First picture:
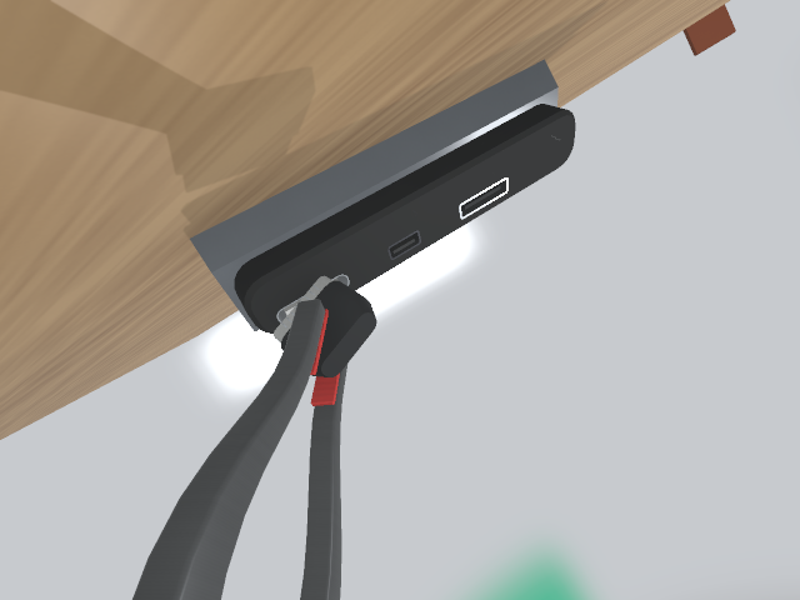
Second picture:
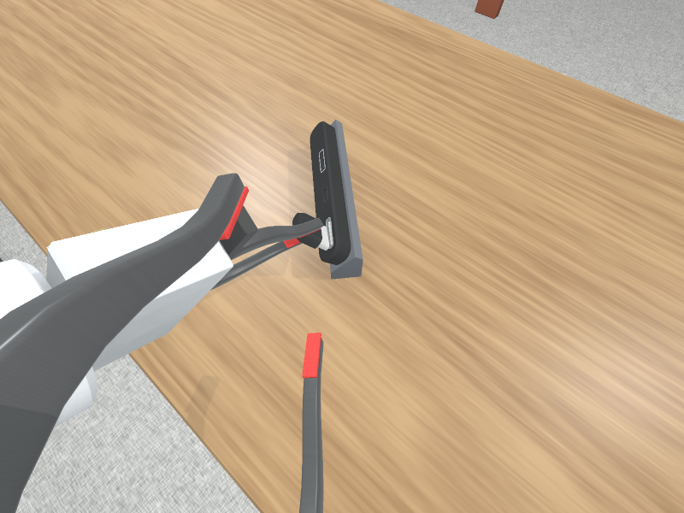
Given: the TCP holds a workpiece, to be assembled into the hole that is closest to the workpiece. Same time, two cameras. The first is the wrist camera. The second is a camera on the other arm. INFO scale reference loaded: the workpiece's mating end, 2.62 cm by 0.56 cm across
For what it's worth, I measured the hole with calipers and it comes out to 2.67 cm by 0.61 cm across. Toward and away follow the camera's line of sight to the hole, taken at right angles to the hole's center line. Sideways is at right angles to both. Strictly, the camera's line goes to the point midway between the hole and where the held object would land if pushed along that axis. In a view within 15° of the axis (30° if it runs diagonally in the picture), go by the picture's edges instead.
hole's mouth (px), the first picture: (314, 298)
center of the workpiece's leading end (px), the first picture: (302, 307)
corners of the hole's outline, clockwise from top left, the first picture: (275, 313), (344, 273), (349, 285), (283, 325)
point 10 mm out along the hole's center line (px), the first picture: (326, 314)
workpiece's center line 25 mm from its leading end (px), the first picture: (346, 342)
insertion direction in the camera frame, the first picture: [-0.53, -0.52, 0.67]
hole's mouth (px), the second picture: (329, 232)
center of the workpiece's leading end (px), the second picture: (326, 238)
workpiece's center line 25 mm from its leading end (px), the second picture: (297, 224)
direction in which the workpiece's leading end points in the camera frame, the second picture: [0.80, 0.37, 0.47]
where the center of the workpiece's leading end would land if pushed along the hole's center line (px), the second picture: (328, 239)
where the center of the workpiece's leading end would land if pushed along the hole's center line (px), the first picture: (299, 303)
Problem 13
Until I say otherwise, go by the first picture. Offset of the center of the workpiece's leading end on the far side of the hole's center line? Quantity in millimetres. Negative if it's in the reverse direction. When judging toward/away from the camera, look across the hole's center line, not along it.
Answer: -2.1
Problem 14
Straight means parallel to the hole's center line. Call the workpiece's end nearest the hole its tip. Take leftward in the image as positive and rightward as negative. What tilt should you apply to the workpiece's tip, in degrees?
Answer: -10.7°
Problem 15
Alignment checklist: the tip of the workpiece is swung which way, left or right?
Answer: left
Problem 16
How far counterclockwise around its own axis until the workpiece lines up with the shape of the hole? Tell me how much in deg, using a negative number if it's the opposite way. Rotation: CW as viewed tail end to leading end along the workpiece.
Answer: -16.5
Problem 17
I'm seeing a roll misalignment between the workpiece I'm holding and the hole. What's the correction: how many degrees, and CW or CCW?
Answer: 16.5° CW
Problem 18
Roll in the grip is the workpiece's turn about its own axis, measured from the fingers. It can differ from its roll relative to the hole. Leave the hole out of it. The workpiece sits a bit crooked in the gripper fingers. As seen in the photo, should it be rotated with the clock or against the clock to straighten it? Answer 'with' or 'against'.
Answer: with
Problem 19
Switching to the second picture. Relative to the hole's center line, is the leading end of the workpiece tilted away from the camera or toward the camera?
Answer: toward
